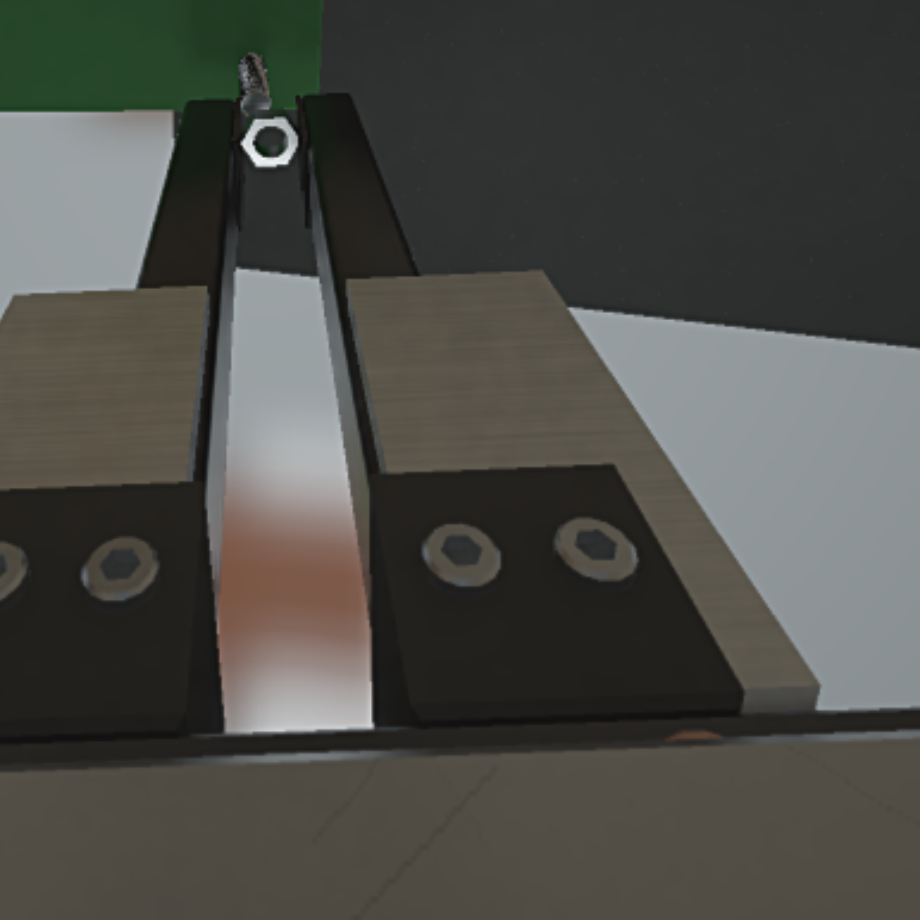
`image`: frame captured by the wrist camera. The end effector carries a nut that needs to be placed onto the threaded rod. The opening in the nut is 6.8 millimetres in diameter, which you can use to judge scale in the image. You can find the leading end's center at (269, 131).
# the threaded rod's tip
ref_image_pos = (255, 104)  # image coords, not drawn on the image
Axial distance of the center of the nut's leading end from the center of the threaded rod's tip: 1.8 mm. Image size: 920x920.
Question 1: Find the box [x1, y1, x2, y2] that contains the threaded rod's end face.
[241, 90, 270, 117]
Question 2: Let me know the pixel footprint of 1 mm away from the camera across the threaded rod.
4.8
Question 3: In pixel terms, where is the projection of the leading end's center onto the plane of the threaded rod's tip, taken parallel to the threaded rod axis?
(268, 127)
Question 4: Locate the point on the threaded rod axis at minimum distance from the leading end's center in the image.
(256, 108)
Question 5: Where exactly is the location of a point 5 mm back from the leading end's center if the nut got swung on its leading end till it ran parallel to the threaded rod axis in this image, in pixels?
(270, 142)
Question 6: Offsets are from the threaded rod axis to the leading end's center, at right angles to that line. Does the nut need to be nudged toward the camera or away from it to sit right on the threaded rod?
Toward it
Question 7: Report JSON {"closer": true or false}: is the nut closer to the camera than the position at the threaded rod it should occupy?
{"closer": false}
